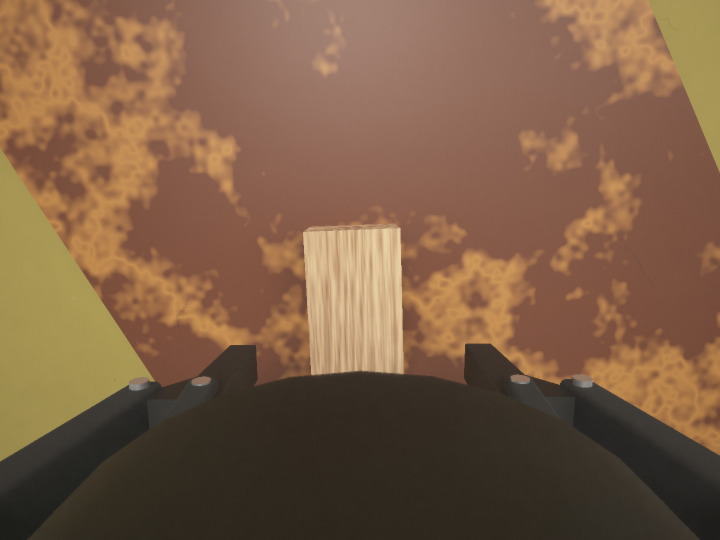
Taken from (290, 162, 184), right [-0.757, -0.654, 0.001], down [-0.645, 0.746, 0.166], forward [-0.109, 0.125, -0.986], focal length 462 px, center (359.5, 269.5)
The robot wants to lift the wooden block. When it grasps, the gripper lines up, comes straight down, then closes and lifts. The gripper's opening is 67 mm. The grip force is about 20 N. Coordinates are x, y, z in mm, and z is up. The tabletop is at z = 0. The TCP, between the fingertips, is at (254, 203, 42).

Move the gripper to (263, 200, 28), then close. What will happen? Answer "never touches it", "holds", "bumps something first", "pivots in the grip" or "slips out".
never touches it

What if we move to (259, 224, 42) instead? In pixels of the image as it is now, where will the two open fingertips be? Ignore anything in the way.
(203, 399) and (407, 398)

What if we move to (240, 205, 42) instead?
(285, 393) and (491, 392)

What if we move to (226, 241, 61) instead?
(237, 536) and (461, 534)

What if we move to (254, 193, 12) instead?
(290, 315) and (464, 314)
